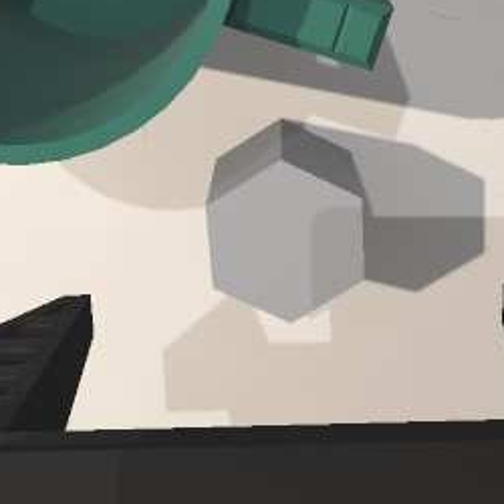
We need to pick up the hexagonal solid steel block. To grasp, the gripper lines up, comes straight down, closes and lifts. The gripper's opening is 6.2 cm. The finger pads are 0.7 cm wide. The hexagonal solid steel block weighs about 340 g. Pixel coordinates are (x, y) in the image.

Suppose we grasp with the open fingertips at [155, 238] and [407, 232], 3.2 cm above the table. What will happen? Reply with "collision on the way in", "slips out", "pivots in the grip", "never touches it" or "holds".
holds
